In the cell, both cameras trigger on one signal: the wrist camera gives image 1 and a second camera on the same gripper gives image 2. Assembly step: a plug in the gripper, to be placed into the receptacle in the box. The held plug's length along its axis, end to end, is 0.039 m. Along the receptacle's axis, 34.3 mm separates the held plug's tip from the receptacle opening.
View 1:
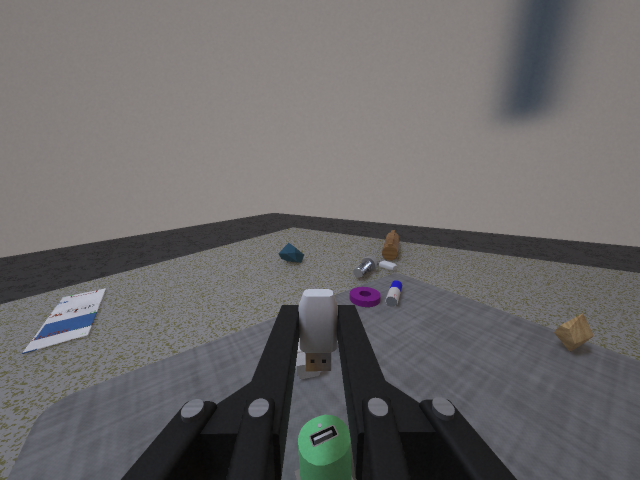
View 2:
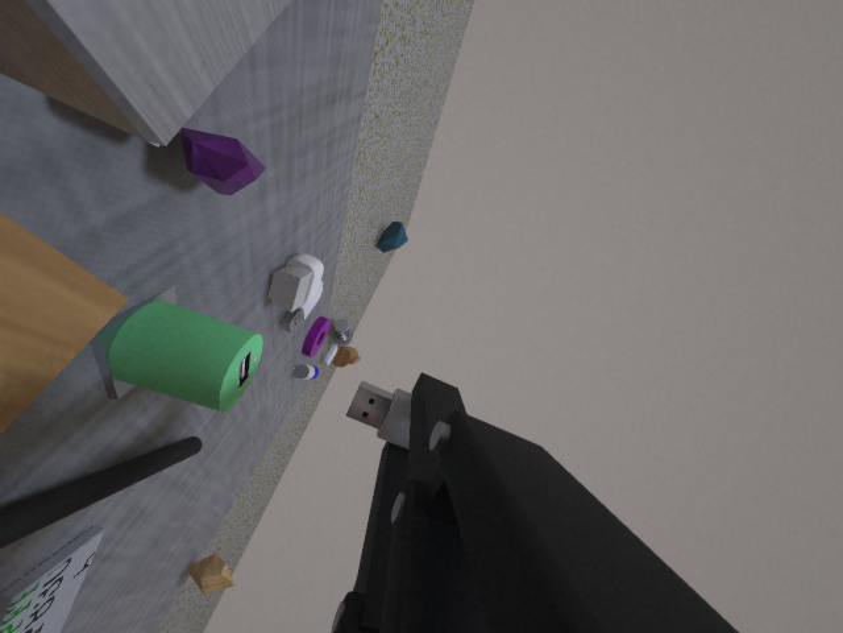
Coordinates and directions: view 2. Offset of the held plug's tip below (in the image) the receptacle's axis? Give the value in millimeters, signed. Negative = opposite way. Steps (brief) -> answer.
Tip at (353, 398), receptacle at (244, 370)
Gap along the axis ≈ 34.3 mm
Pushed straight in, it lands at (250, 363)
Its miss has a component of 8.9 px up in the image
Scale that way ≈ 3.43 px/mm
Offset = 8.9 / 3.43 = 2.6 mm
Answer: -2.6
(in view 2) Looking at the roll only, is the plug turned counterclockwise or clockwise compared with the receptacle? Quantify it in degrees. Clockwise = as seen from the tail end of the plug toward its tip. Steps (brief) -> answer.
Across its tip, its midline runs from (347, 412) to (360, 382)
Matched to the receptacle, that would run from (349, 408) to (358, 387)
So it's rolled about 22° clockwise
Answer: 22 degrees clockwise
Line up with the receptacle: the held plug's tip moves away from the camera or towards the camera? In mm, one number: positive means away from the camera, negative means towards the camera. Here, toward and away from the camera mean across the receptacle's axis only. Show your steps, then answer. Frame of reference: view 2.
View 2: tip at (353, 398), receptacle at (244, 370)
View 1: tip at (318, 367), receptacle at (323, 435)
Let g be the gap along the axis, d the offset away from view 2's camera, and s the offset downward in view 2
s ≈ -2.6 mm
In view 2 it looks 33.5 mm out along the axis: 0.96 g + 0.28 d = 33.5
In view 1 it looks -1.0 mm across the axis (right is positive): 0.54 d + 0.84 s = -1.0
Solving: g = 34.3 mm, d = 2.2 mm
Answer: -2.2
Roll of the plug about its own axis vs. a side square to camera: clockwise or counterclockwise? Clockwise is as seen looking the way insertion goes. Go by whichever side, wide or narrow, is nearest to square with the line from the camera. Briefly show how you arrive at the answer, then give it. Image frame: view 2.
Across its tip, its midline runs from (347, 412) to (360, 382)
Square to the camera, that would run from (345, 415) to (361, 381)
So it's rolled about 30° counterclockwise
Answer: Counterclockwise
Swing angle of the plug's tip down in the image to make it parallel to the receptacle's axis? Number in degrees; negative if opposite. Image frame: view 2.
4
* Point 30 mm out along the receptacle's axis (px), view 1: (321, 381)
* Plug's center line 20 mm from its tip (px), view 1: (318, 330)
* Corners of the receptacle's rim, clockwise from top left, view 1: (310, 436), (333, 425), (337, 434), (313, 445)
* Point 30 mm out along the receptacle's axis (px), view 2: (338, 401)
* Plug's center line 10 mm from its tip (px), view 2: (381, 409)
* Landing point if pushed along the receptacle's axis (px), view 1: (321, 429)
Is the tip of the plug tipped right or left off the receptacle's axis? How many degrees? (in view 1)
2 degrees left
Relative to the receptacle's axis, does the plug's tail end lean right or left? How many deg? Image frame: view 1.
2 degrees right
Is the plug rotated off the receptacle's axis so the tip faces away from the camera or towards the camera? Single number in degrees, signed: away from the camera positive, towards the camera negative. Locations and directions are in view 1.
3
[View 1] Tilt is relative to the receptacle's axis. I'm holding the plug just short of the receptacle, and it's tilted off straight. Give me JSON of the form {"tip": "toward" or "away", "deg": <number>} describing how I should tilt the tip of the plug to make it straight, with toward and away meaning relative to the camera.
{"tip": "toward", "deg": 3}
